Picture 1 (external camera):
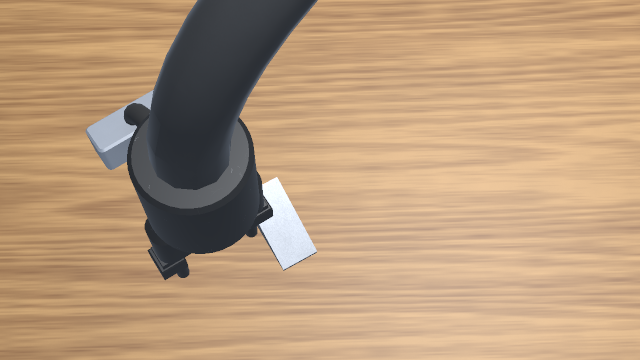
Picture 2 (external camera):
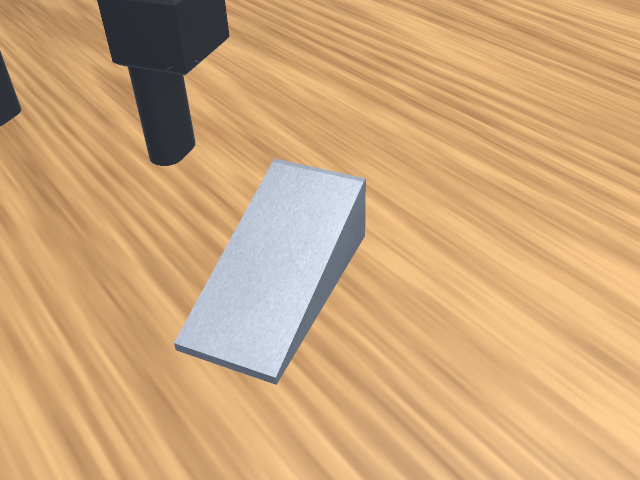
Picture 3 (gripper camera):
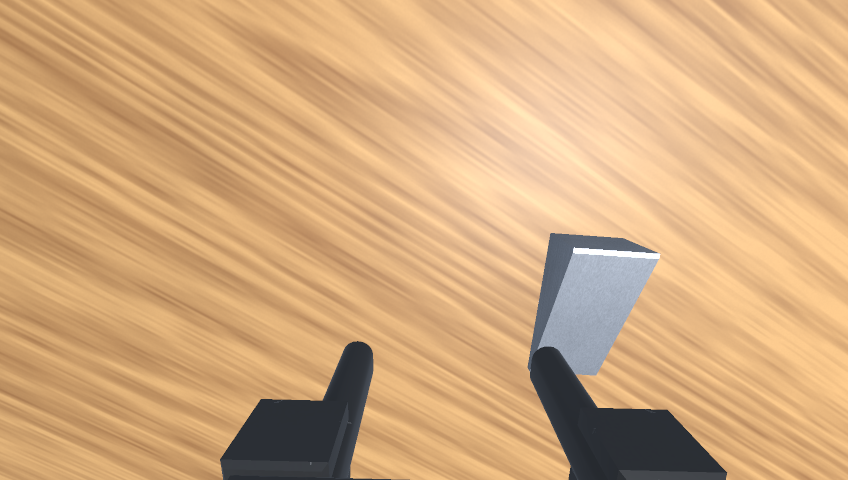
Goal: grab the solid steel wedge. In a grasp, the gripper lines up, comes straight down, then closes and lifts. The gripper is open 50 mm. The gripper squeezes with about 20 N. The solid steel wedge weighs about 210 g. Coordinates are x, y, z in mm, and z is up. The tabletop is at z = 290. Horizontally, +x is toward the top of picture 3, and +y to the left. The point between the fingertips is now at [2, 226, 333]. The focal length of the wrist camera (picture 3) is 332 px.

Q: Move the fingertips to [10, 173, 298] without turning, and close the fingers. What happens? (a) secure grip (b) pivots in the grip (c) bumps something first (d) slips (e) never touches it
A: a

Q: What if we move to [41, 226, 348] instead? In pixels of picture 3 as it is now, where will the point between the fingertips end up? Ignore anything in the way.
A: [459, 262]

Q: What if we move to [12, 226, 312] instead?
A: [448, 307]
